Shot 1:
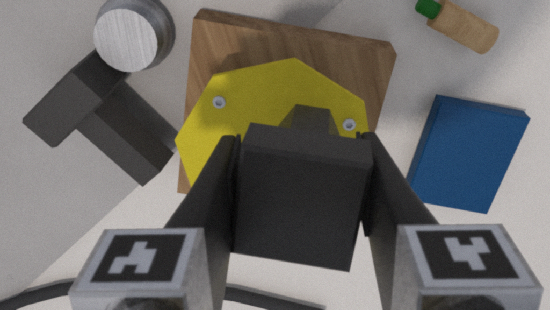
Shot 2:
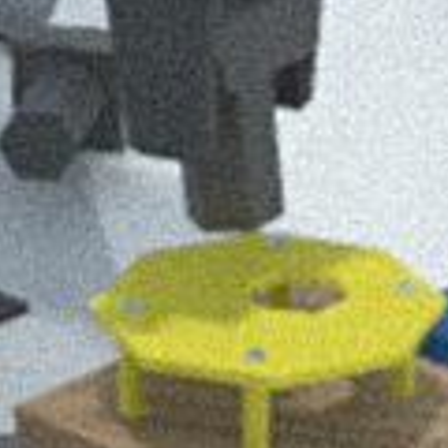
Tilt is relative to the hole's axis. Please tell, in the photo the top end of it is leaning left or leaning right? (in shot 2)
left

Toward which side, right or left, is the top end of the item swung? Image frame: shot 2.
left

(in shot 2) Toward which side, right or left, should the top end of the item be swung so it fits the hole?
right

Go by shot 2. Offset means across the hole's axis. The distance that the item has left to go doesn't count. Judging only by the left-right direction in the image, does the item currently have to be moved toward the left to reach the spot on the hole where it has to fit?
No

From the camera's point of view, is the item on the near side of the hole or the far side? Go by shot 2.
The far side.

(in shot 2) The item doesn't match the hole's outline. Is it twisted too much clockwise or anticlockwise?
anticlockwise

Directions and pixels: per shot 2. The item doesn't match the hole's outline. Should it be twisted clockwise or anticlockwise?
clockwise
